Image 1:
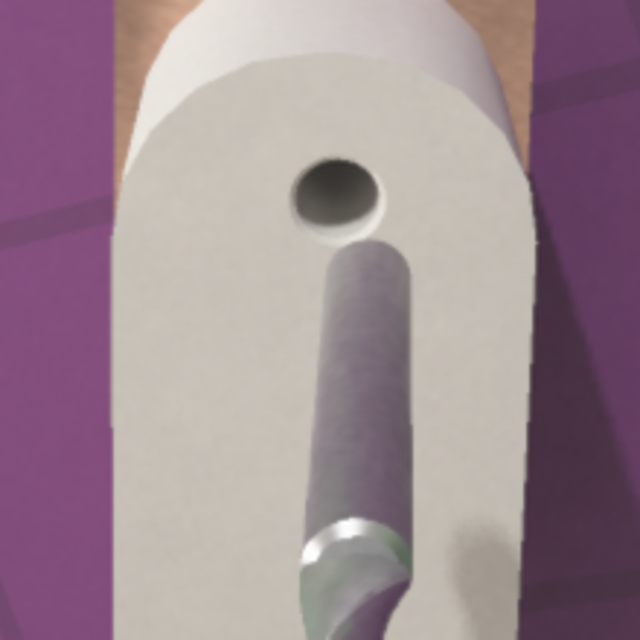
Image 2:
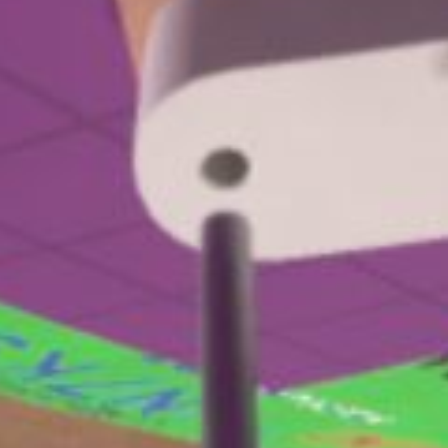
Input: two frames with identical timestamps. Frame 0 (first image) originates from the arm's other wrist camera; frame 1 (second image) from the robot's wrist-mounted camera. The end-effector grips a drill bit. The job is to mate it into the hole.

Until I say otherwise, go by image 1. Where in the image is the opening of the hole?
(337, 201)
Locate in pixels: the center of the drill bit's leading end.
(368, 275)
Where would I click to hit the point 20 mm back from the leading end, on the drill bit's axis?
(361, 462)
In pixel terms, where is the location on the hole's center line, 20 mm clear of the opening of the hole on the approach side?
(342, 350)
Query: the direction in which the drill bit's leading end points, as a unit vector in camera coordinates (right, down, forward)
[-0.06, -0.27, 0.96]
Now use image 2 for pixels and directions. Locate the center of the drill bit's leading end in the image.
(225, 225)
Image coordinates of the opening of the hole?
(226, 169)
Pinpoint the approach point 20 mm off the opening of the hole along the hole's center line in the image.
(223, 313)
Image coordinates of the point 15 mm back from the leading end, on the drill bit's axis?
(227, 347)
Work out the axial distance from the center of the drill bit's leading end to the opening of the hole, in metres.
0.0100
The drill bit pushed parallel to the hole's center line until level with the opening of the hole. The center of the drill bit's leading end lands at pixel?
(227, 157)
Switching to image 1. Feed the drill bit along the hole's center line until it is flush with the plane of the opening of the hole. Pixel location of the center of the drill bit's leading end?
(363, 206)
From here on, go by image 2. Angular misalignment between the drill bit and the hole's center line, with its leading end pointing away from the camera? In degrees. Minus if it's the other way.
-2
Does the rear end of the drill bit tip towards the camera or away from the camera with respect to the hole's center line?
Away
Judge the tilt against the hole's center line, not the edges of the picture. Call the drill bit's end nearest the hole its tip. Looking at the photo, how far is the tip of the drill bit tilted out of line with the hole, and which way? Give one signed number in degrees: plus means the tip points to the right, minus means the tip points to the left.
-2°
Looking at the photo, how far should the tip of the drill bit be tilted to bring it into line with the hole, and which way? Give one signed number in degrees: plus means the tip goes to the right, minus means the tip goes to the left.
2°
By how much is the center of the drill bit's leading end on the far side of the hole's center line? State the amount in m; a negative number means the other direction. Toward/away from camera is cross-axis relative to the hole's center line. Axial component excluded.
-0.0016
